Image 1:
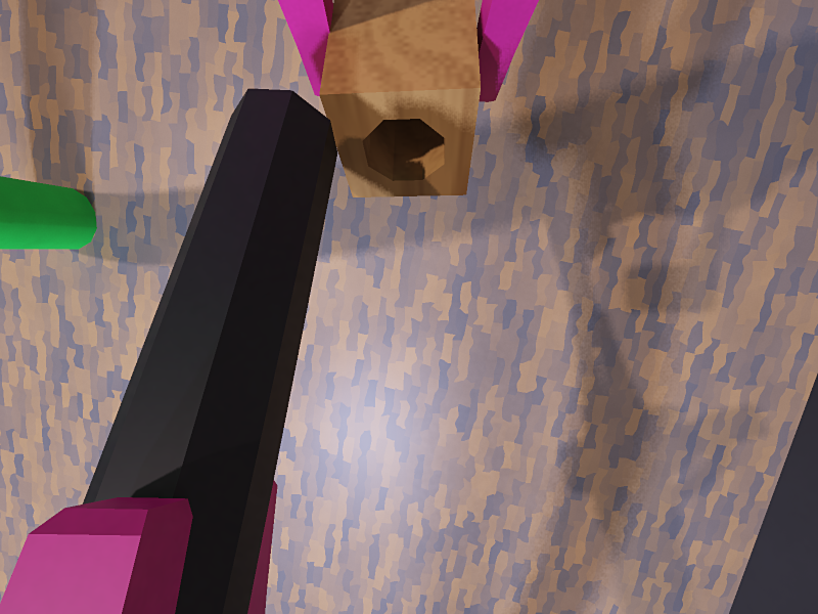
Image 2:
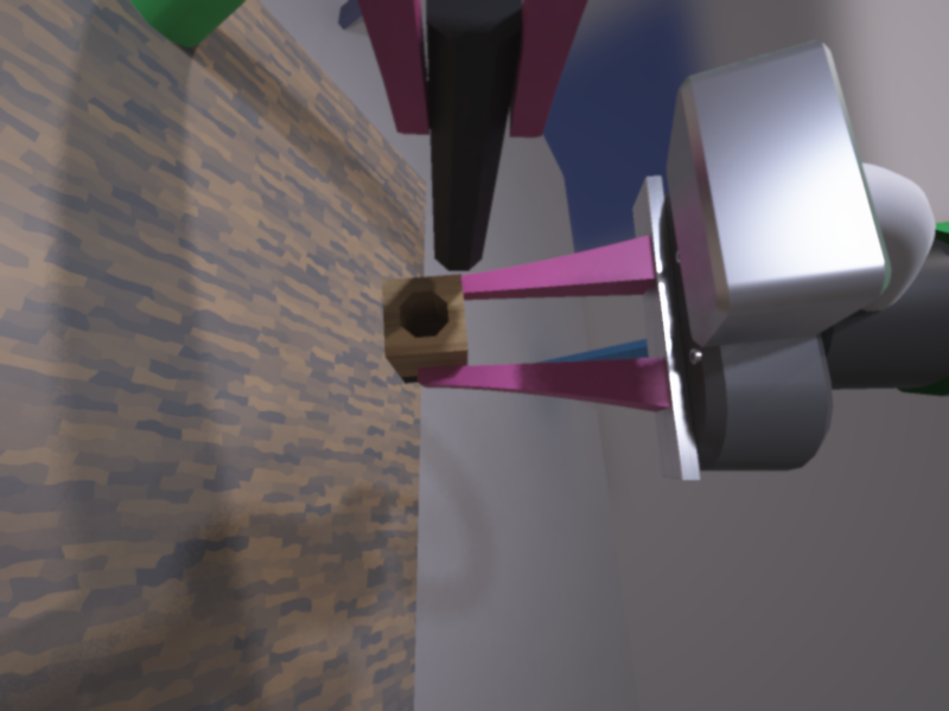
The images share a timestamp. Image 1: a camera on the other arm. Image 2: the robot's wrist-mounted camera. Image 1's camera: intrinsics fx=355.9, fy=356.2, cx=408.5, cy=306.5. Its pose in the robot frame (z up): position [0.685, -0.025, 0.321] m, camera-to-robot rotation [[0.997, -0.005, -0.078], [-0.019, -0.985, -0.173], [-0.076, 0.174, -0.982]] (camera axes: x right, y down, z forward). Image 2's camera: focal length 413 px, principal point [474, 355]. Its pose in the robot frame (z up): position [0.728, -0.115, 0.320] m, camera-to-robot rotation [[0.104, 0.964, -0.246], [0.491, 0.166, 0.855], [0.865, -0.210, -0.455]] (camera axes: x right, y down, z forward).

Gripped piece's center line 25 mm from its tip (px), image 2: [461, 201]
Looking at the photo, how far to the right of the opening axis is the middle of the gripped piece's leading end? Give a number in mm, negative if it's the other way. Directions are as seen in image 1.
-21.4
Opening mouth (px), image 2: [424, 314]
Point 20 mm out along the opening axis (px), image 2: [417, 290]
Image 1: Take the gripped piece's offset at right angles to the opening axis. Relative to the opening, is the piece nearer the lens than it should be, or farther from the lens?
Nearer
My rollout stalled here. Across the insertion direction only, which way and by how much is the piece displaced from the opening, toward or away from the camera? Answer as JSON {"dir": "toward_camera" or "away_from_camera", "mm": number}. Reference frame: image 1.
{"dir": "toward_camera", "mm": 7.4}
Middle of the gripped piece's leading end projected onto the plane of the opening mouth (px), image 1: [293, 98]
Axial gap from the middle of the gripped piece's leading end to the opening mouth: 8.3 mm
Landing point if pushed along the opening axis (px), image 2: [458, 261]
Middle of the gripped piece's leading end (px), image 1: [287, 135]
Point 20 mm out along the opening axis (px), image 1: [401, 237]
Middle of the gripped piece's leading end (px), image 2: [458, 250]
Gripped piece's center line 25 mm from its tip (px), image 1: [250, 265]
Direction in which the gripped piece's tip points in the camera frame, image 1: [0.06, -0.91, 0.40]
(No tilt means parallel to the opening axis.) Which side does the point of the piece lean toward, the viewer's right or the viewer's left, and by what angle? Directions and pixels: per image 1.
The viewer's right, 3°
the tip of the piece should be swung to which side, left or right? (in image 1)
left
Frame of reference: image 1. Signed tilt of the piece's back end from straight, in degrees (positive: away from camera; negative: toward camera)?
-2°
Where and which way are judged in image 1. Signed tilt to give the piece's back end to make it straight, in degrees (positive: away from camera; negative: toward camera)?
+2°
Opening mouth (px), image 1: [404, 153]
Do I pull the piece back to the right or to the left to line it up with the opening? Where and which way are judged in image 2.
left
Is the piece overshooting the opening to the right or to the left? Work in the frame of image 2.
right
